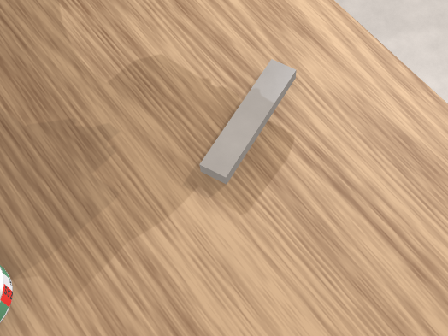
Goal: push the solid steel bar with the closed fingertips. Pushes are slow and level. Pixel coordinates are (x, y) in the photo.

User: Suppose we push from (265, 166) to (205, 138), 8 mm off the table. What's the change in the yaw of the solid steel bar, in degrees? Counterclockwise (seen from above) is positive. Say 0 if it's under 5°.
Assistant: -37
